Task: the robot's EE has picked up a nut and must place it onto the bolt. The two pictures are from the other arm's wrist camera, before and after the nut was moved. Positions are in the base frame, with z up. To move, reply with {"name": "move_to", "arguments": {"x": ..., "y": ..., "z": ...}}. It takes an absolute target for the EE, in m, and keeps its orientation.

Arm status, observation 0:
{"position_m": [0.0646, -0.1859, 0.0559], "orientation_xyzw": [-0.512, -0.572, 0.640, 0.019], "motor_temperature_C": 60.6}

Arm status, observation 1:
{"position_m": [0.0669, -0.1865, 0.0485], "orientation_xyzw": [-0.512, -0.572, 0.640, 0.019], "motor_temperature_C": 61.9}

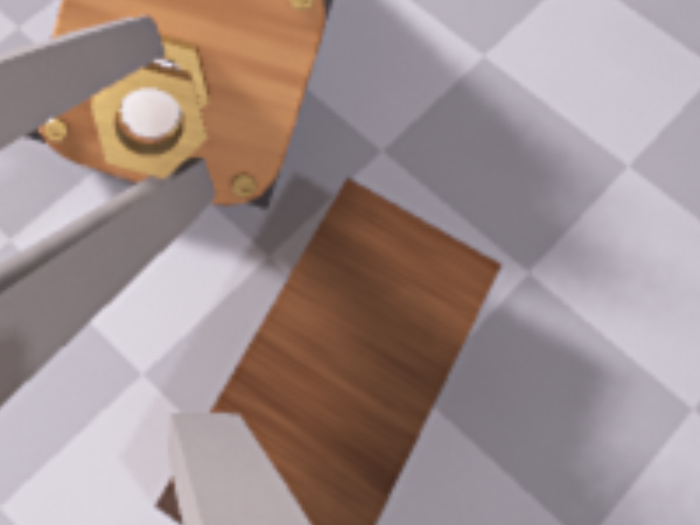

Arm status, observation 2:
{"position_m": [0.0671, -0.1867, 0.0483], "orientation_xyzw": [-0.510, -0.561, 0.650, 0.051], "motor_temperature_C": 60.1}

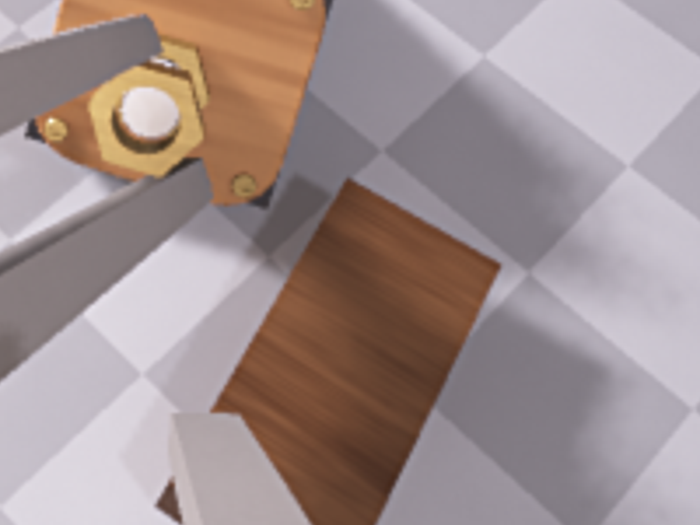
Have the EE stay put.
{"name": "move_to", "arguments": {"x": 0.0671, "y": -0.1867, "z": 0.0483}}
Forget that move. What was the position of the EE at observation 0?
[0.0646, -0.1859, 0.0559]
